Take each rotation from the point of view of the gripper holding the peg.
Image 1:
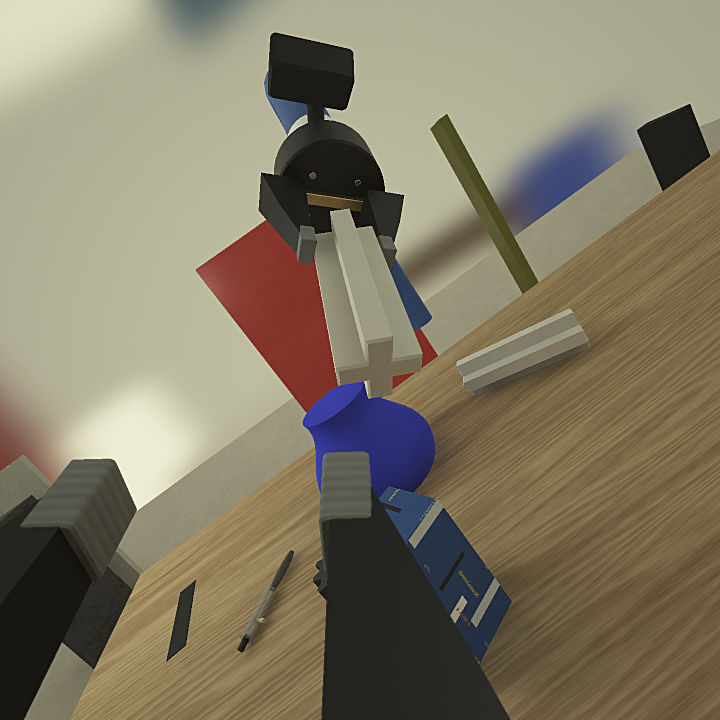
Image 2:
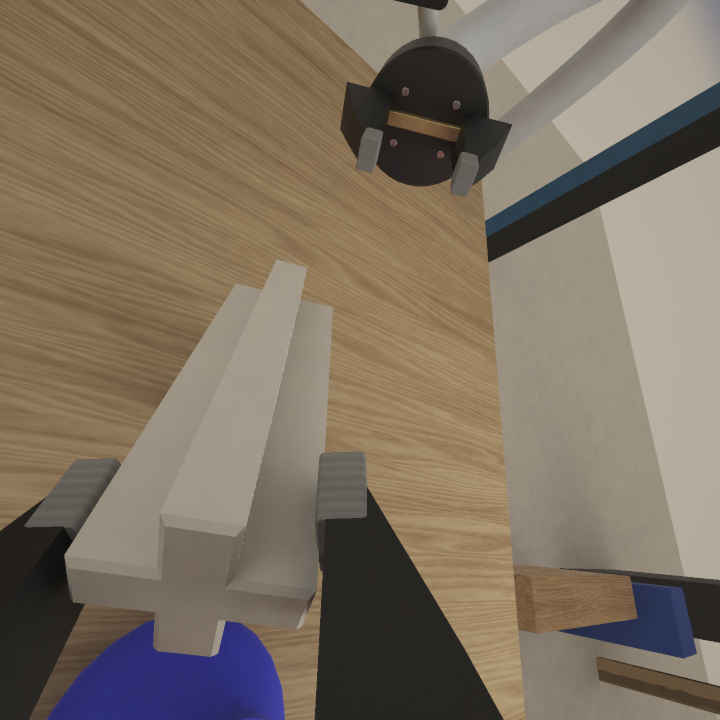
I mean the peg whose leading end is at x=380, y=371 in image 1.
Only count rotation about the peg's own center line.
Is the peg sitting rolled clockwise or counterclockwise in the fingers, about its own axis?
clockwise

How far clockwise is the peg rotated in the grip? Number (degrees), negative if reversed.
17
